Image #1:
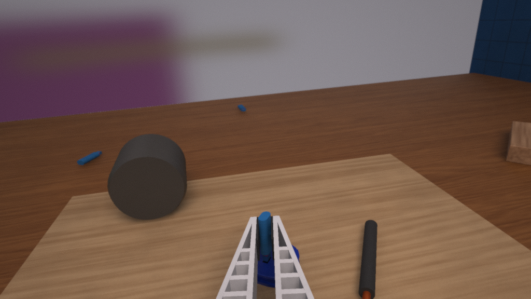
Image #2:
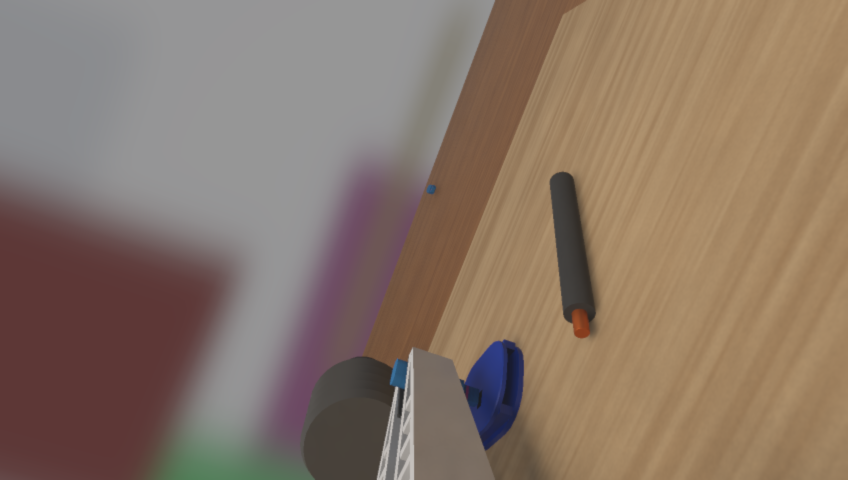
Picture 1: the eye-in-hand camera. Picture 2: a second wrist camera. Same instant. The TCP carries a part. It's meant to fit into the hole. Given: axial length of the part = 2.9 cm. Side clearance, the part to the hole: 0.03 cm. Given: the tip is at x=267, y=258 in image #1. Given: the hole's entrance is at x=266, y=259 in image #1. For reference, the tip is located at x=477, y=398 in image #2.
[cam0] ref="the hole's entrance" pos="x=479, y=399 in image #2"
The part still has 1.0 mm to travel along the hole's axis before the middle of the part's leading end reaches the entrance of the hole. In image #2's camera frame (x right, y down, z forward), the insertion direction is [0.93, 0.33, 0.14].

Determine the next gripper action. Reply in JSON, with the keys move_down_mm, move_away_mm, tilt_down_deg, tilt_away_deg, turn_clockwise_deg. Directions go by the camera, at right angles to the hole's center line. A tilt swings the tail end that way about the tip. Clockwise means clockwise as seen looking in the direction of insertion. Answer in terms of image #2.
{"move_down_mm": 0.1, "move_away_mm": 0.0, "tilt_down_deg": 0, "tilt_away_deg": 0, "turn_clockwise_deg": 0}
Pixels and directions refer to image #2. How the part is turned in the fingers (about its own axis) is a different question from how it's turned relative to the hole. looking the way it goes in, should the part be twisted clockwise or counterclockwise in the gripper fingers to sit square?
counterclockwise
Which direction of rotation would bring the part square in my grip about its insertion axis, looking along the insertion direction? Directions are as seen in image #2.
Counterclockwise
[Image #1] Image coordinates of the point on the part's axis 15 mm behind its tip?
x=265, y=237
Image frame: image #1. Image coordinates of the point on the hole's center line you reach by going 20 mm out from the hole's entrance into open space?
x=265, y=231
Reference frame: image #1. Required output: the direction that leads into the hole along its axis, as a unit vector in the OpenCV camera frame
[0.06, 0.92, 0.38]
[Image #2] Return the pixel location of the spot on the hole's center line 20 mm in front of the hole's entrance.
x=423, y=381
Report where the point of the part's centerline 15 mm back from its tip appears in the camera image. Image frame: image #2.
x=435, y=384
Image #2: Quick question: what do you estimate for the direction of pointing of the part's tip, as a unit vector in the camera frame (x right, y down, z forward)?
[0.93, 0.34, 0.14]
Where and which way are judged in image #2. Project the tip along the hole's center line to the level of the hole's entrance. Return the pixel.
x=479, y=399
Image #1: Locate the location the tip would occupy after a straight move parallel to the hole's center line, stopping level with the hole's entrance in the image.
x=267, y=259
